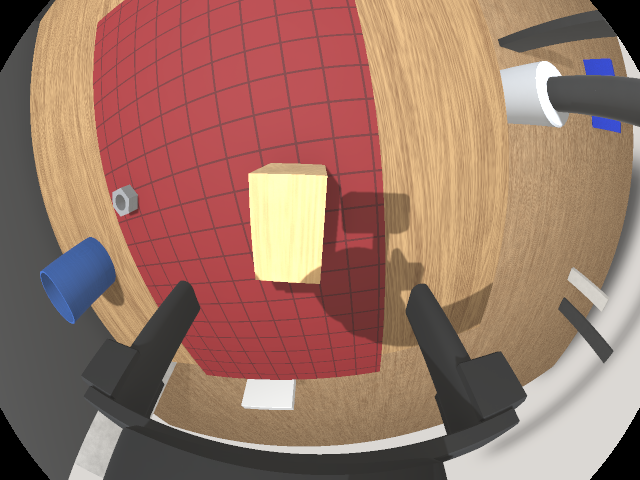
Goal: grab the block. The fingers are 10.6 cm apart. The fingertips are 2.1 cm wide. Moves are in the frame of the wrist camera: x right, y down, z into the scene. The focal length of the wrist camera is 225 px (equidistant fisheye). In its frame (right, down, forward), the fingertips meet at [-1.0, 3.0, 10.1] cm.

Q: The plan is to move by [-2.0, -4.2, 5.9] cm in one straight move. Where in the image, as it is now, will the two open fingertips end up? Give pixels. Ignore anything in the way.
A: [212, 224] and [351, 223]

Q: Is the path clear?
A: Yes.

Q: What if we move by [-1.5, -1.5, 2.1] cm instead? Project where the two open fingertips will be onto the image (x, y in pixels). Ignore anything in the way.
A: [192, 263] and [370, 265]

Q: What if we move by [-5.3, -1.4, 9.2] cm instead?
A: [198, 256] and [308, 258]
